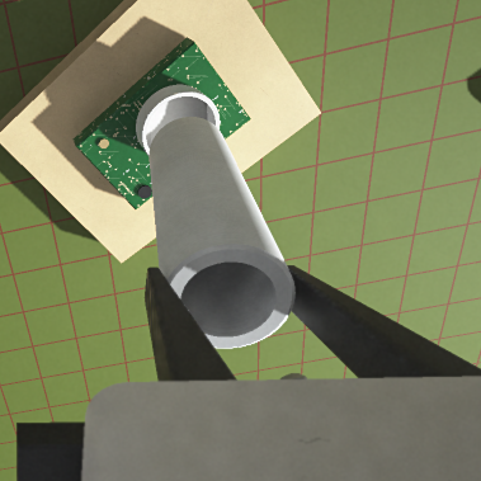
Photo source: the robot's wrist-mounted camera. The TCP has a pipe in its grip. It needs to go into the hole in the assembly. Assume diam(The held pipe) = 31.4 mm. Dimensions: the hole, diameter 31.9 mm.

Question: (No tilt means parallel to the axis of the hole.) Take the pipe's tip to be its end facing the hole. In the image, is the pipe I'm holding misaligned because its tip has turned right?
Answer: Yes
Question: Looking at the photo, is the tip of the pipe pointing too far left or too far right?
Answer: It's pointing too far right.
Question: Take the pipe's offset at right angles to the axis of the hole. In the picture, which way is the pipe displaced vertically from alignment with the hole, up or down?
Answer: Down
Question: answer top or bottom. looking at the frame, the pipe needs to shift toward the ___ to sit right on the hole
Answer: top
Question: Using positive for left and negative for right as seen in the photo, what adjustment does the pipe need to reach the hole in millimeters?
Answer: -3.3 mm
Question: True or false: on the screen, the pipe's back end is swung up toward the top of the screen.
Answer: True
